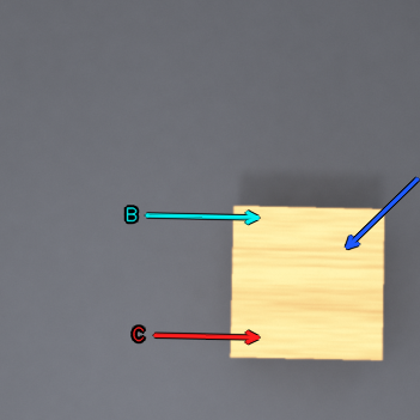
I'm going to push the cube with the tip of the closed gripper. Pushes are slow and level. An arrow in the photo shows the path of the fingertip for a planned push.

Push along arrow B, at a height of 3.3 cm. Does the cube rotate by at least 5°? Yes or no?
Yes
